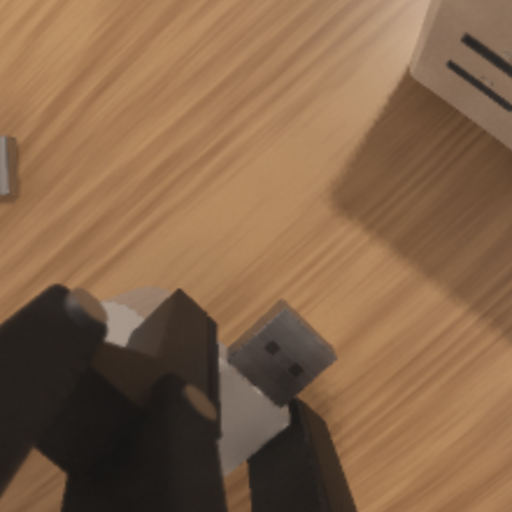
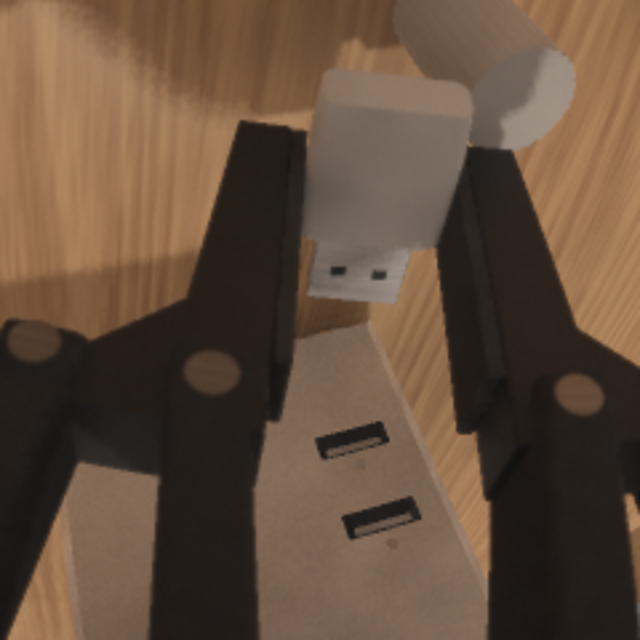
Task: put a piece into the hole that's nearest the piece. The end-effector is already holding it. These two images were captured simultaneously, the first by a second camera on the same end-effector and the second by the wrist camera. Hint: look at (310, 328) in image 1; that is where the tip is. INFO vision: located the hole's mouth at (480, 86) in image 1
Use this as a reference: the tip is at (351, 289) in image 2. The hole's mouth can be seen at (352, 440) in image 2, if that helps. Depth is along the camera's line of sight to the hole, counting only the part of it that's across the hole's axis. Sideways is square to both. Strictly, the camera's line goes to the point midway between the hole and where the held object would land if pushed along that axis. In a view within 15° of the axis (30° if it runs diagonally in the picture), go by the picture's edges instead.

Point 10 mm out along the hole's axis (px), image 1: (444, 140)
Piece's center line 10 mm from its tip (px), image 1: (262, 371)
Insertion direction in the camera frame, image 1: [0.56, -0.81, -0.18]
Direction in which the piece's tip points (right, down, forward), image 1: [0.69, -0.69, -0.22]
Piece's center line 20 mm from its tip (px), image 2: (378, 179)
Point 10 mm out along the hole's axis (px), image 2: (352, 413)
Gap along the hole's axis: 44 mm
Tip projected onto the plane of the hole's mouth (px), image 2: (351, 440)
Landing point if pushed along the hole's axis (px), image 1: (481, 87)
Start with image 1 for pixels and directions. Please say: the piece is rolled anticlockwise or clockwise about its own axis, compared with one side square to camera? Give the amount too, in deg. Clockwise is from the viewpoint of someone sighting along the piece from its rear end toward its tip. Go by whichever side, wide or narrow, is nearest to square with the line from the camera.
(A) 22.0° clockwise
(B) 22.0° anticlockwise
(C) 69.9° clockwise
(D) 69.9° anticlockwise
A
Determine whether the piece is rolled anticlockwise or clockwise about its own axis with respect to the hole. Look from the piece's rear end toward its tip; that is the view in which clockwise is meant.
Clockwise
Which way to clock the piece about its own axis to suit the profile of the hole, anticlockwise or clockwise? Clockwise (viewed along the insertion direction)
Anticlockwise
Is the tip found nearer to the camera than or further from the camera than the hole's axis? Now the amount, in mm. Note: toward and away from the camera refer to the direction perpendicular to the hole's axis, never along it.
0 mm
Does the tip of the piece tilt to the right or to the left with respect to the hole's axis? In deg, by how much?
10.0° right
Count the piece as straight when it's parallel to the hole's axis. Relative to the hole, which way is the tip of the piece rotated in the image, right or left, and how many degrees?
Right, 10.0 degrees
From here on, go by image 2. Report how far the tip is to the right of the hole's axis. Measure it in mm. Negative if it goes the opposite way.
0
